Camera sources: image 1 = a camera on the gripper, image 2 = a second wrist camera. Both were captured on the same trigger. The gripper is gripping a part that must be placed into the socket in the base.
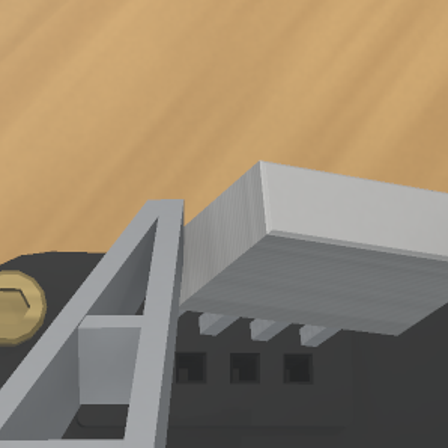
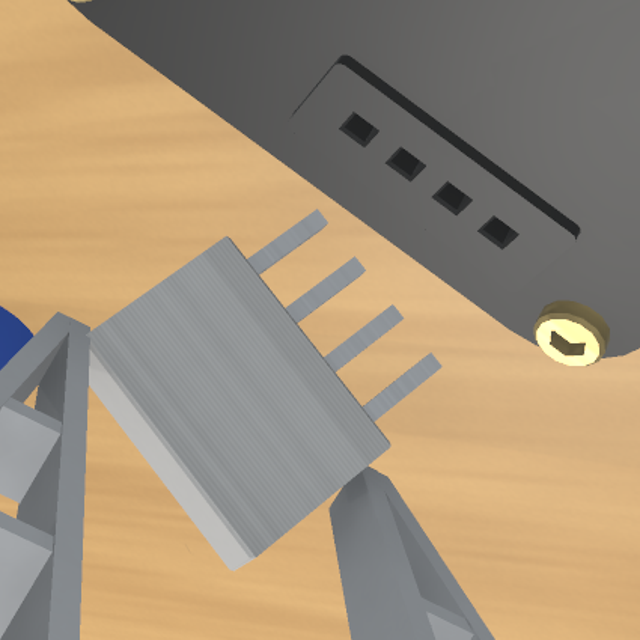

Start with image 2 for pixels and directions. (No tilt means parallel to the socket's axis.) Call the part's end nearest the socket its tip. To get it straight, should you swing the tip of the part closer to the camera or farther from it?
farther

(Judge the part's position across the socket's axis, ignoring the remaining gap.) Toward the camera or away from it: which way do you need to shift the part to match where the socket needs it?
Toward

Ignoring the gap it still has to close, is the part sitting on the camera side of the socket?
No

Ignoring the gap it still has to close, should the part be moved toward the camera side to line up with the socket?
Yes

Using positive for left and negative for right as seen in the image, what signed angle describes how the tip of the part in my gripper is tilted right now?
-20.8°
